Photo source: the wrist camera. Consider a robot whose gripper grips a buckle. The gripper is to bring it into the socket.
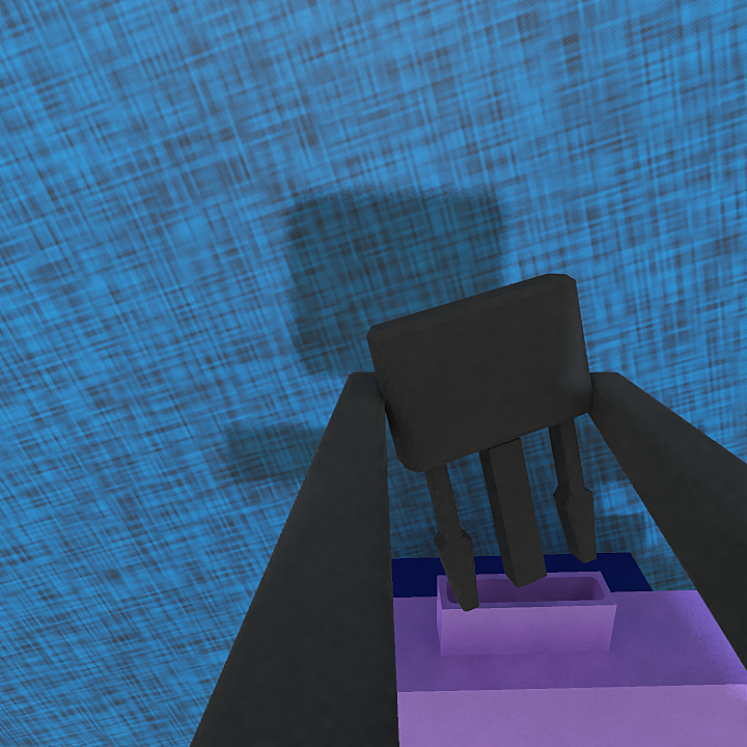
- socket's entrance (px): [523, 589]
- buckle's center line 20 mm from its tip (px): [502, 462]
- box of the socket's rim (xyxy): [446, 576, 604, 603]
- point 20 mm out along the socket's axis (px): [532, 493]
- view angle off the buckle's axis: 53.1°
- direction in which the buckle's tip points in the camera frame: [0.24, 0.93, 0.27]
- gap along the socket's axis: 0.95 cm
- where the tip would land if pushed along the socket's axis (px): [522, 622]
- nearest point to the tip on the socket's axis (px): [527, 546]
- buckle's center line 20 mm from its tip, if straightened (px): [536, 468]
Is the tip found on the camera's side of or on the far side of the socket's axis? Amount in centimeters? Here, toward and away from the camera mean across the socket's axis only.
0.74 cm to the camera's side
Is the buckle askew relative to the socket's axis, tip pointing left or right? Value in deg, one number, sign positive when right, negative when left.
13.8
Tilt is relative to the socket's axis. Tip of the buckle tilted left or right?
Right
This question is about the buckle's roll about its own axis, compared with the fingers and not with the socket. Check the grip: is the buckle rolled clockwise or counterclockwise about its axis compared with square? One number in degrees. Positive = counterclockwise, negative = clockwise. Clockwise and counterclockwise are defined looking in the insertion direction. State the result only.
15.1
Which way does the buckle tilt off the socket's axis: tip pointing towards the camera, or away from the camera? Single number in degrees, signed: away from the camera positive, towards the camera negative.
-3.9
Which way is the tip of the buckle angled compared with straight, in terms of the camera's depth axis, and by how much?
Toward the camera, 3.9°
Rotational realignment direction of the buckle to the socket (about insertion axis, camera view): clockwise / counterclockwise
clockwise
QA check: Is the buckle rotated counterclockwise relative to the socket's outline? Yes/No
Yes
